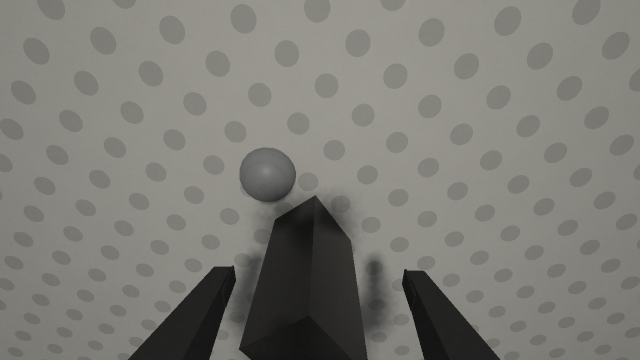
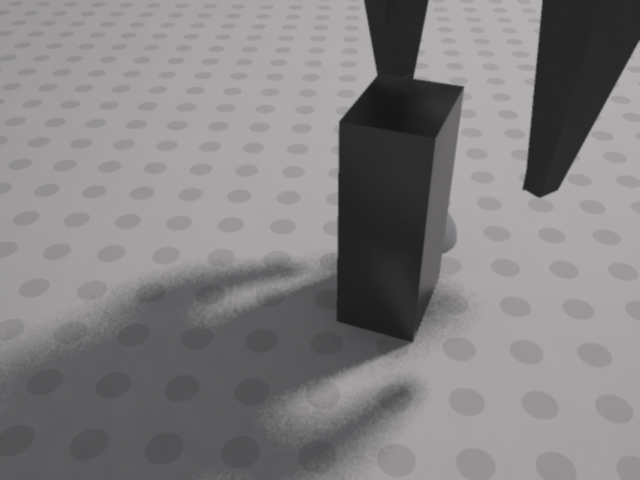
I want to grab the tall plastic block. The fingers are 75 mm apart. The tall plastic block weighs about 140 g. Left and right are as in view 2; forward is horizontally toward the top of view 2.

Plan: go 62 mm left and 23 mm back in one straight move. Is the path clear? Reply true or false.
true
